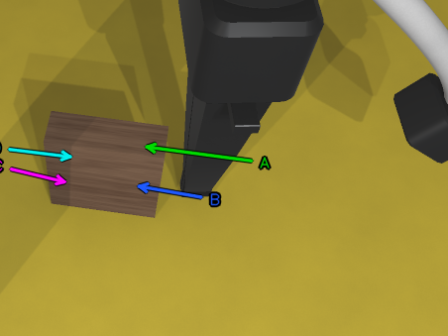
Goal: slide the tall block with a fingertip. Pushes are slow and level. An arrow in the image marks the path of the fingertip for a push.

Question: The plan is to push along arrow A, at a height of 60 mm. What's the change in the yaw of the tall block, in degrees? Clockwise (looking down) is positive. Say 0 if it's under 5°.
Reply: 0
